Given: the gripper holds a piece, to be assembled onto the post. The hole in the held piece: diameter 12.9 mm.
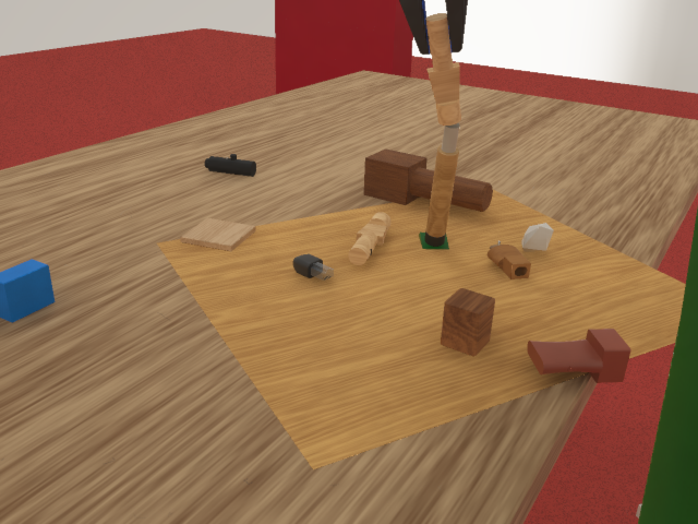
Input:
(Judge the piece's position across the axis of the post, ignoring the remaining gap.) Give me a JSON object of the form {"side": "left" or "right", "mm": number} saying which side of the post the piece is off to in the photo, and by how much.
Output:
{"side": "left", "mm": 2.4}
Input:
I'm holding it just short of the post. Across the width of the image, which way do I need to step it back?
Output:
To the right.
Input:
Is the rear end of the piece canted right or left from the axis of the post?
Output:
Left
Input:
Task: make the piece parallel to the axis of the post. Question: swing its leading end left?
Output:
Yes
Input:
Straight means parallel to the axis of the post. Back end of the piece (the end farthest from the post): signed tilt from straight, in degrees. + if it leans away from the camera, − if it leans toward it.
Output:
2°
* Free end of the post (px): [452, 124]
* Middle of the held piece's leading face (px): [449, 120]
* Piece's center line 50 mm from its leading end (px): [442, 60]
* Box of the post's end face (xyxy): [444, 120, 459, 128]
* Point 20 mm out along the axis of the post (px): [455, 101]
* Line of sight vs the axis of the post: 61°
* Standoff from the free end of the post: 3.1 mm
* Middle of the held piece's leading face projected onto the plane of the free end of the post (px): [449, 123]
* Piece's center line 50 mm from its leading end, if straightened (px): [458, 60]
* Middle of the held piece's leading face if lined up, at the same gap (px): [452, 121]
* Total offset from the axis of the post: 2.5 mm
